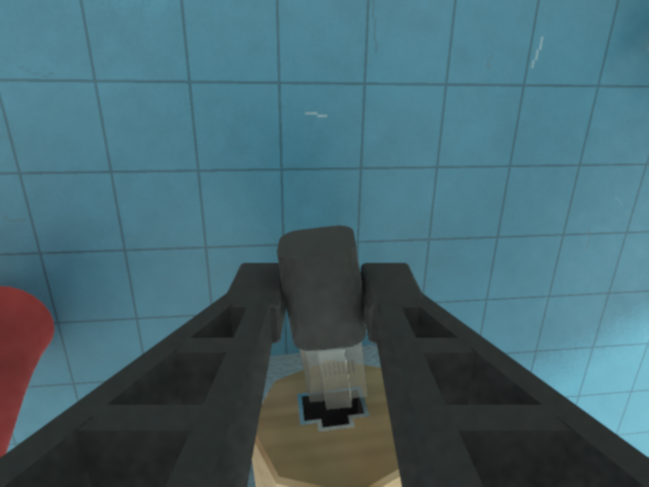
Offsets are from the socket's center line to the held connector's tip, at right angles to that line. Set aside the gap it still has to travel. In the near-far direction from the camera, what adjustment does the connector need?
Move it nearer the camera.
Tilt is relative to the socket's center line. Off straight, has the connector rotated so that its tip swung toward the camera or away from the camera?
Away from the camera
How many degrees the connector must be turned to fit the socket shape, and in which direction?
7° counterclockwise
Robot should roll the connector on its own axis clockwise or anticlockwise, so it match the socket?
anticlockwise
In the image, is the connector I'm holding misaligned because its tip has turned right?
Yes
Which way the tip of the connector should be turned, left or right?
It should be turned to the left.
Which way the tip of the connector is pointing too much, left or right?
It points too much to the right.
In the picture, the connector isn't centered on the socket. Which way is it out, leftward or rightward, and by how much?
Rightward, 1 mm
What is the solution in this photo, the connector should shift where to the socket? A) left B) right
A
